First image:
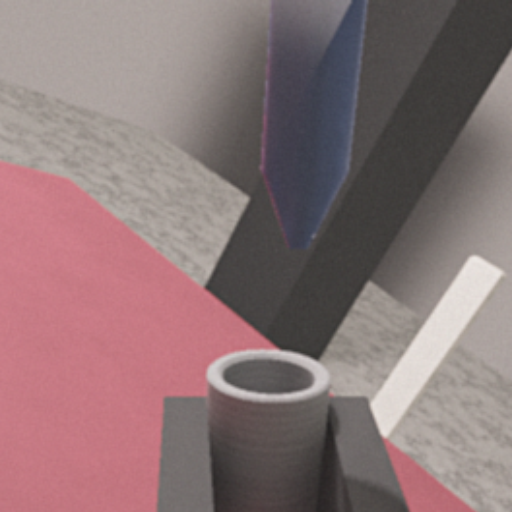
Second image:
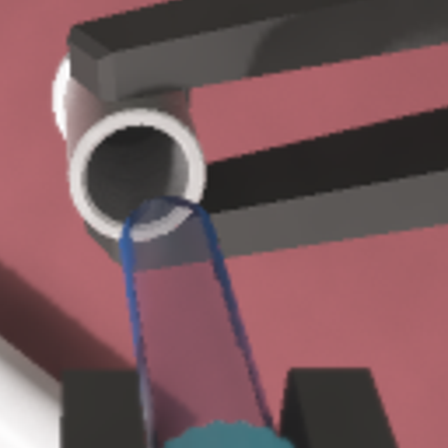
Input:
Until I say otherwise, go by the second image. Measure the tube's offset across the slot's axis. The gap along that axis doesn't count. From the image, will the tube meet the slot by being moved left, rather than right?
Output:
Yes

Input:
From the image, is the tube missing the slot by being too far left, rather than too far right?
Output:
No

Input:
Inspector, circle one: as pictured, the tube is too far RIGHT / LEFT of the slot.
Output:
Right

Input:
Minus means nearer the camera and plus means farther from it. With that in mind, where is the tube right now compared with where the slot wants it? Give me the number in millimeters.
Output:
-2.2 mm
